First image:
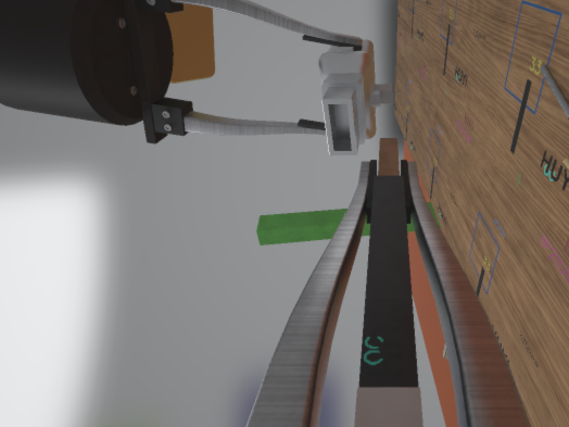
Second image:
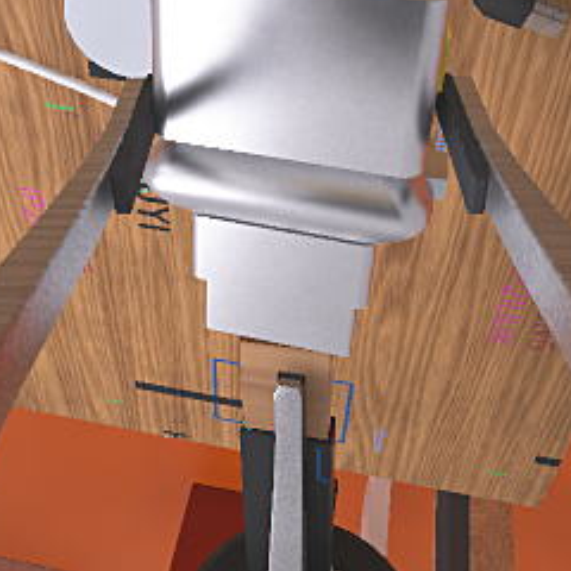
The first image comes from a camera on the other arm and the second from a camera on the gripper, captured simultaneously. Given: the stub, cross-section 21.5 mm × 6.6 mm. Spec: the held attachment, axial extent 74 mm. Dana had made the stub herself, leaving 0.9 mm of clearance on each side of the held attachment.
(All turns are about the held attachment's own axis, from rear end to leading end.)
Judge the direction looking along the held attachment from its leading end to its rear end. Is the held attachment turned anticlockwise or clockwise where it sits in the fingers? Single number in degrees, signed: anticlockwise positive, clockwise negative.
11.6
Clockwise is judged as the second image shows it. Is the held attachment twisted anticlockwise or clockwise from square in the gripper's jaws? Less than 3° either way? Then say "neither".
Clockwise
